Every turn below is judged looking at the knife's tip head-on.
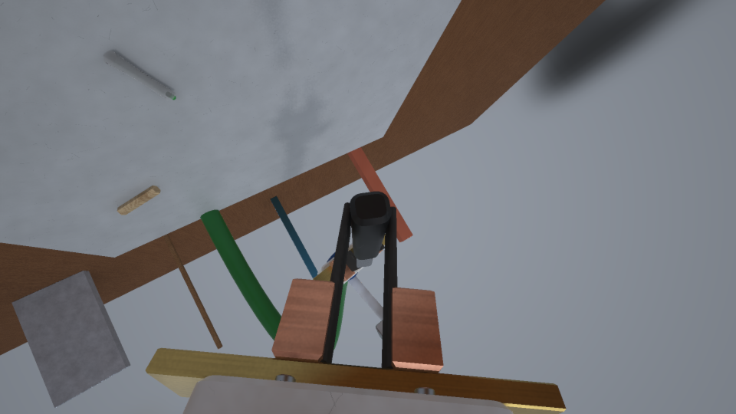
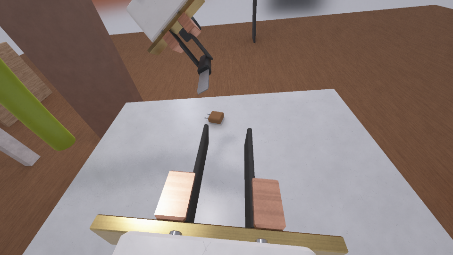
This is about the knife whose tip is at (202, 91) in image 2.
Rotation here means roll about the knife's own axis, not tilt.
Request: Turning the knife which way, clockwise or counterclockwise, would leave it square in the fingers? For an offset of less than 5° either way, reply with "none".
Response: counterclockwise
